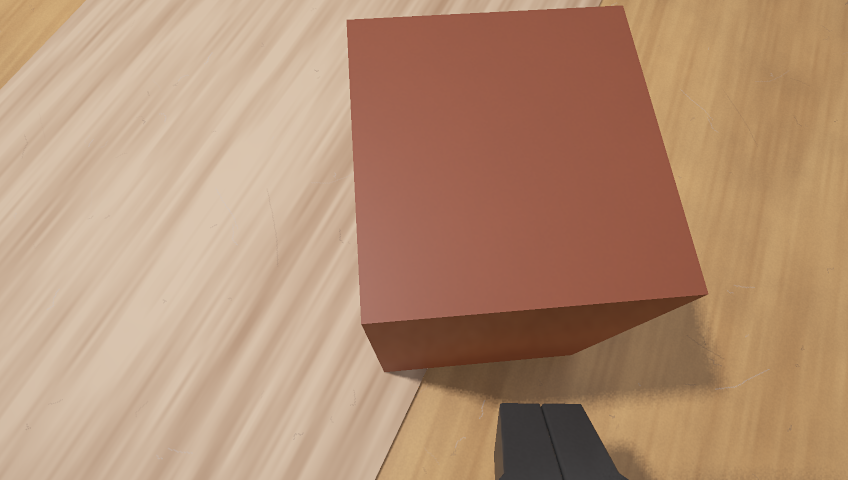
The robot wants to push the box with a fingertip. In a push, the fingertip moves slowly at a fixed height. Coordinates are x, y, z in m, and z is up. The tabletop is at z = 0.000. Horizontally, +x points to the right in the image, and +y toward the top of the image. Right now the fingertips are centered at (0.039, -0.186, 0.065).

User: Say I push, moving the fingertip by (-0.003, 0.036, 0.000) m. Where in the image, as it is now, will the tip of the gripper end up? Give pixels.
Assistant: (515, 285)

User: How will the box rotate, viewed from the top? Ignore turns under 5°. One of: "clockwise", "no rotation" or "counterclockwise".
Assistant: no rotation

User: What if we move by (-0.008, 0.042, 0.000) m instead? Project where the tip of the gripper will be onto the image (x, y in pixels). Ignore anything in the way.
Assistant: (493, 264)
